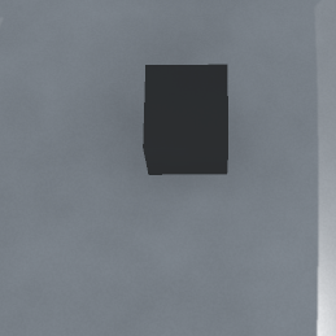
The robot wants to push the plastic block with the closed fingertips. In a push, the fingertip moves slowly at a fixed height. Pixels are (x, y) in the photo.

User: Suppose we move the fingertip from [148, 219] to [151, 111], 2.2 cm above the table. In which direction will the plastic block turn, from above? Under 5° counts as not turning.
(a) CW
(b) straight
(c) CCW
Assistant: a
